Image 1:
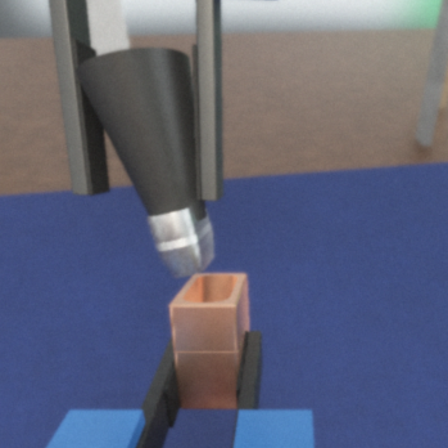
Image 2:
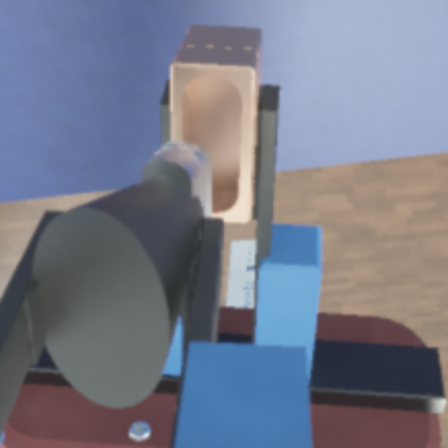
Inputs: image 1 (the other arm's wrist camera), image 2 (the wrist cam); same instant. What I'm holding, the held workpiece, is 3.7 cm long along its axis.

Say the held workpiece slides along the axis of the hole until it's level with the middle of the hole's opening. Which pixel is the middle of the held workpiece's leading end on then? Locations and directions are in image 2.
[197, 180]

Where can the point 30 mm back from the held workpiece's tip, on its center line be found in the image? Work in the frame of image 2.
[121, 287]

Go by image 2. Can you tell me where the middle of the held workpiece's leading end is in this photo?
[193, 195]

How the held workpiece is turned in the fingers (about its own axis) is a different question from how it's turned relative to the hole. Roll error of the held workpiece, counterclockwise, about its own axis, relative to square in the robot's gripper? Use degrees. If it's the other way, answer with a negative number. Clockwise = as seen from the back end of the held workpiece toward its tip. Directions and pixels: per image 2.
0

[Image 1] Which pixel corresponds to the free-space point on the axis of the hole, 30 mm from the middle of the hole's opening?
[202, 143]

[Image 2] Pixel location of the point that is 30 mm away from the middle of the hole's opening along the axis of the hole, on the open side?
[189, 233]

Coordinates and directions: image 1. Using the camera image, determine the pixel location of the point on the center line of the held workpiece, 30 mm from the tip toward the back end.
[149, 111]

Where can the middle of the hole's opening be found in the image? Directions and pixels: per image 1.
[212, 287]

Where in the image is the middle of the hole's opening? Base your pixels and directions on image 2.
[211, 148]

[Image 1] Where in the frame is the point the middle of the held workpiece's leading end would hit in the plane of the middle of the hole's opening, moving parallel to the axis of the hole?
[196, 294]

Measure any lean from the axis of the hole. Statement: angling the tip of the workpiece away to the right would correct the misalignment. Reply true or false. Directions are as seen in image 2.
false

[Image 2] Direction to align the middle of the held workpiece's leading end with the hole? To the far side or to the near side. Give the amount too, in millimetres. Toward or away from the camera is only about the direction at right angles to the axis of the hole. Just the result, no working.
near side, 6.5 mm

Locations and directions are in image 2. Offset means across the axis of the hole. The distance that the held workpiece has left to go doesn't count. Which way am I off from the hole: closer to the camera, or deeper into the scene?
Deeper into the scene.

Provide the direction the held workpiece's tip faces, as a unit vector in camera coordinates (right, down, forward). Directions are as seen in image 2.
[0.28, -0.53, 0.80]

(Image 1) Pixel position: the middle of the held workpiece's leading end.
[194, 266]
